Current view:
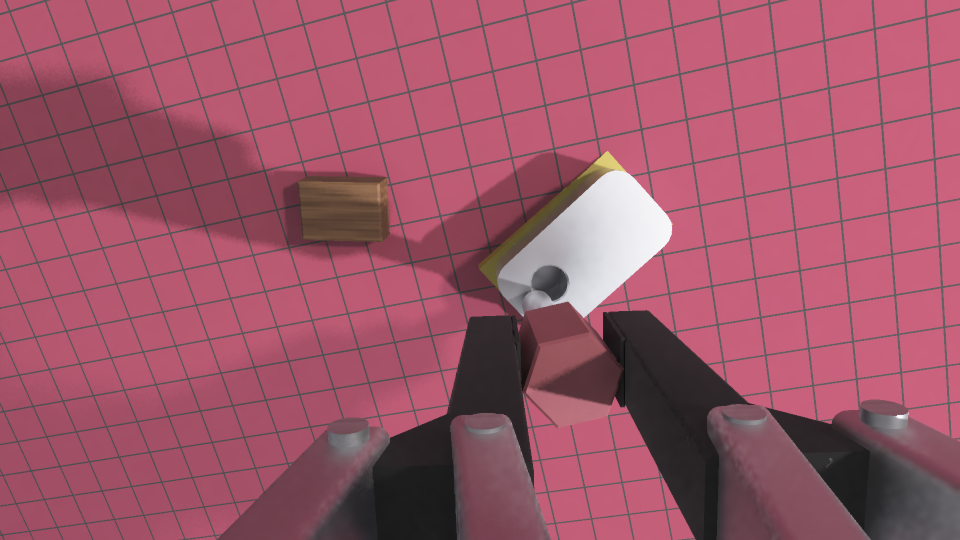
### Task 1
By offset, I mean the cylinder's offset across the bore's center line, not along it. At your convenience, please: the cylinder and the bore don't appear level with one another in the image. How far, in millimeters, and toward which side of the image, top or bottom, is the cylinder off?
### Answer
Toward the bottom, 5 mm
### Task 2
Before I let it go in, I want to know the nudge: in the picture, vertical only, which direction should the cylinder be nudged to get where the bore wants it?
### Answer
Up
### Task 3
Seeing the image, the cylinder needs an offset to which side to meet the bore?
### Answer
The right
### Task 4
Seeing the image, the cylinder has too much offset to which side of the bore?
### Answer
The left
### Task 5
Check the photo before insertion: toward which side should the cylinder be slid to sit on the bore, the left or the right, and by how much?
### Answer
The right, 3 mm
